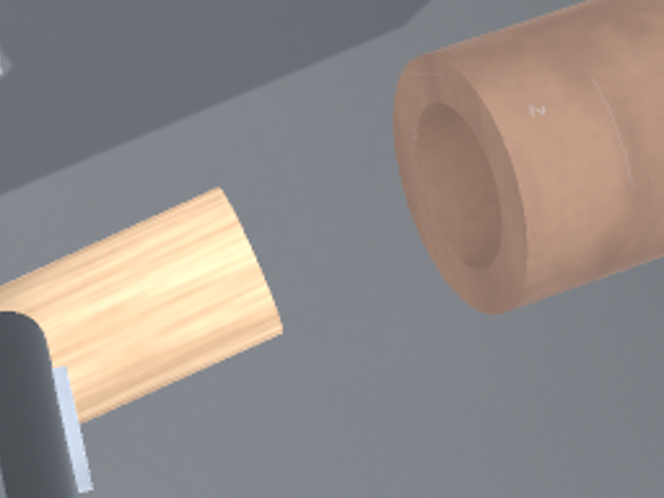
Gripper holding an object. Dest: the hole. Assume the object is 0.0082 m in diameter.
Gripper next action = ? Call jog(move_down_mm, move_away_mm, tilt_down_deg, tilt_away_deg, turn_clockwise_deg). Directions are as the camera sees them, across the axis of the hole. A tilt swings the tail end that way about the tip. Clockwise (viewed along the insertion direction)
jog(-0.1, -3.7, -6, -15, 0)

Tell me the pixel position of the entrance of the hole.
(457, 186)

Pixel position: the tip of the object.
(250, 260)

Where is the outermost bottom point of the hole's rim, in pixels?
(484, 268)

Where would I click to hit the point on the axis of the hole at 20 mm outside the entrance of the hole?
(97, 309)

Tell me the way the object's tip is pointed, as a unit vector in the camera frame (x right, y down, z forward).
[0.91, -0.41, -0.07]

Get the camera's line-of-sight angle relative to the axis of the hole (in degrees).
66°

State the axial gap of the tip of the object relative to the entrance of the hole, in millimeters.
10.4 mm

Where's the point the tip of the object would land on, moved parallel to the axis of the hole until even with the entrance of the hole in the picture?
(430, 198)
